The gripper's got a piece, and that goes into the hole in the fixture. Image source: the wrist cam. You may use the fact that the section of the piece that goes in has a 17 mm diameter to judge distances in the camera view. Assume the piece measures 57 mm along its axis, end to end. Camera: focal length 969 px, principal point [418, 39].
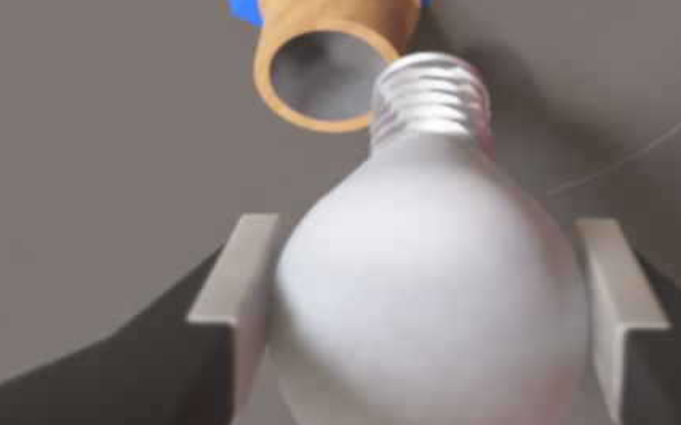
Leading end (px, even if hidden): [430, 93]
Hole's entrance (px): [329, 77]
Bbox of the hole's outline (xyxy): [268, 30, 390, 121]
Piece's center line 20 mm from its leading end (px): [429, 196]
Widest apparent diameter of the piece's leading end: 105 px
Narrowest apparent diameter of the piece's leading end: 78 px
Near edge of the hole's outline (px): [330, 29]
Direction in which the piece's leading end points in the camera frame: [0.02, -0.63, 0.78]
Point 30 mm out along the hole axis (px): [307, 236]
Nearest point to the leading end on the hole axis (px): [327, 89]
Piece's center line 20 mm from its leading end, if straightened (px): [429, 196]
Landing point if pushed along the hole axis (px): [430, 81]
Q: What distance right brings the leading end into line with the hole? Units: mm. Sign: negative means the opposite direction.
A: -15.0
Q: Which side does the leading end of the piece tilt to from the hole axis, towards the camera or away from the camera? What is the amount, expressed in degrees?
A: 0 degrees
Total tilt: 0 degrees
